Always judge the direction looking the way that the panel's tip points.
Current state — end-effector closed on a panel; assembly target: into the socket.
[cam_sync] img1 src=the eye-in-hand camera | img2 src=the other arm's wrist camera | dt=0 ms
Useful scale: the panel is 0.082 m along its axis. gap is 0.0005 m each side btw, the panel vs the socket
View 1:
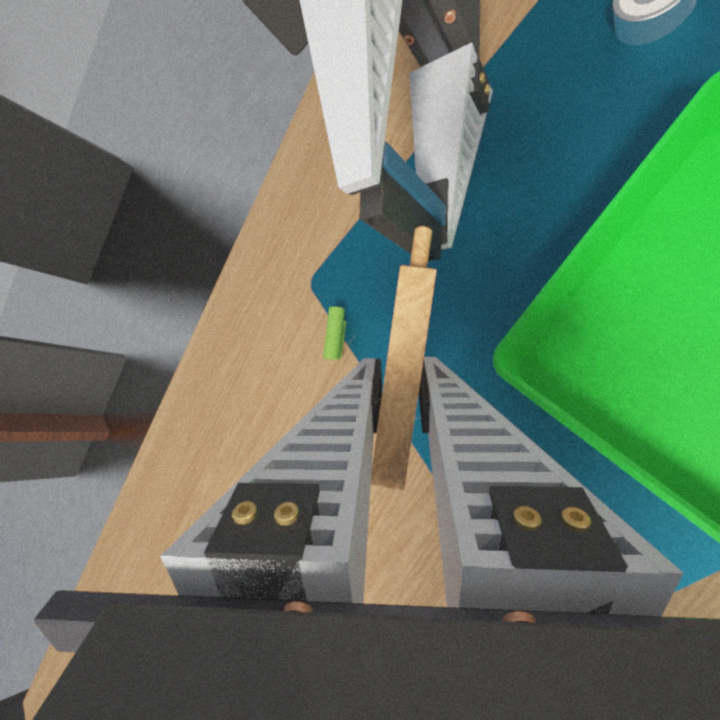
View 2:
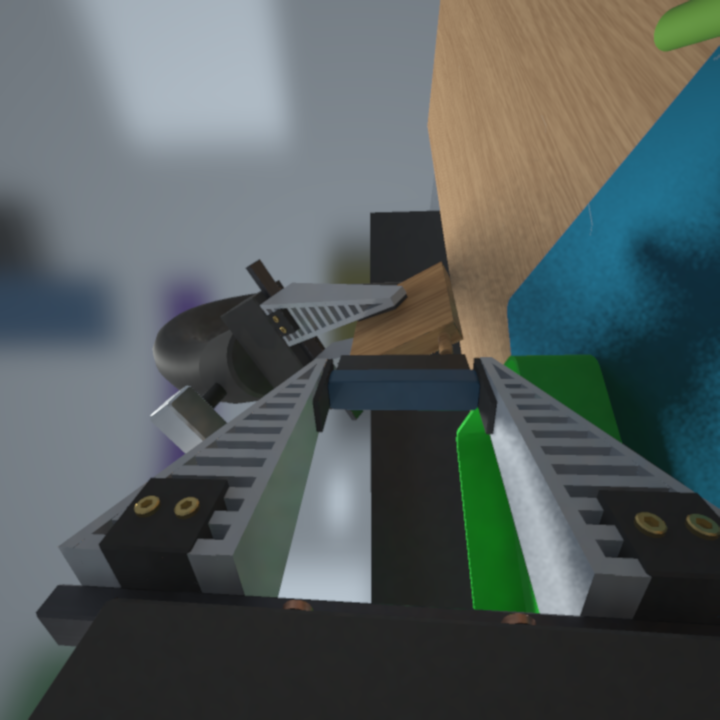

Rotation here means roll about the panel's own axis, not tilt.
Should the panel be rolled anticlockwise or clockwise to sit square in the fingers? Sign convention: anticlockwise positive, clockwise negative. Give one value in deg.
-1

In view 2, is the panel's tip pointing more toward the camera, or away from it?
Toward
